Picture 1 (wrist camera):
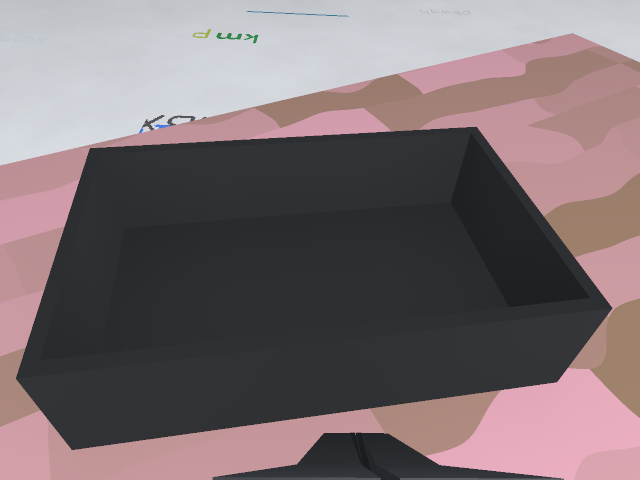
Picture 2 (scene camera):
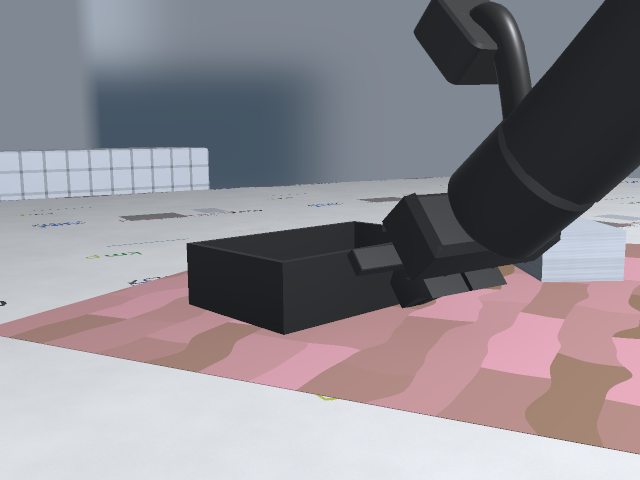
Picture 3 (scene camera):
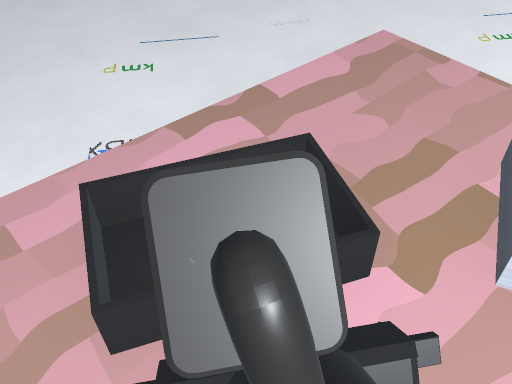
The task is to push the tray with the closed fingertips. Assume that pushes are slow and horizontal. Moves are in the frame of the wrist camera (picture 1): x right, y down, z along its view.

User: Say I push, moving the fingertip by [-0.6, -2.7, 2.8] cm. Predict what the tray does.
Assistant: It slides along with almost no turn.
